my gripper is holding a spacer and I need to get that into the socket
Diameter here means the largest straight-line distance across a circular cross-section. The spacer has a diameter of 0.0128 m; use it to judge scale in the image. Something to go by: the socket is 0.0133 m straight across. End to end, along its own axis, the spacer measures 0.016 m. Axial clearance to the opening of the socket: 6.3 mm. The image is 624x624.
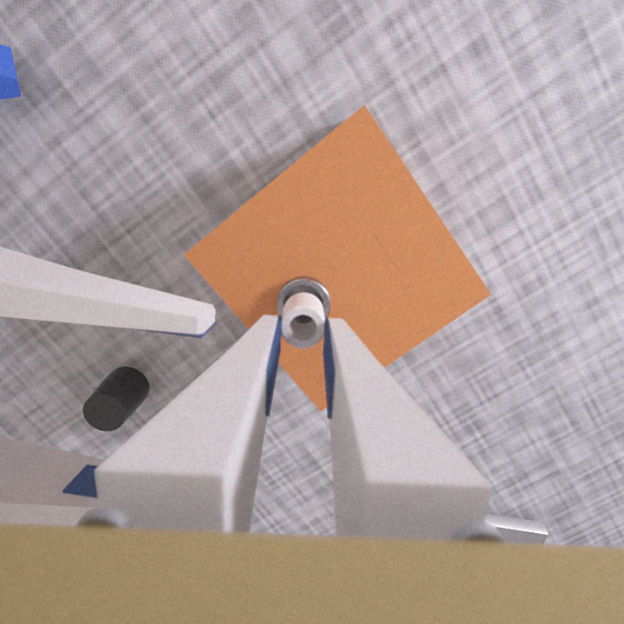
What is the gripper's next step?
It's lined up and straight, so guide it straight in.
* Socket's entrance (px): [303, 305]
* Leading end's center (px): [303, 311]
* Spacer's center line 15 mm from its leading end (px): [303, 326]
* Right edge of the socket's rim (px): [323, 306]
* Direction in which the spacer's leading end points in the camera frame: [-0.01, -0.28, 0.96]
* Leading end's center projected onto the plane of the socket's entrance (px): [303, 306]
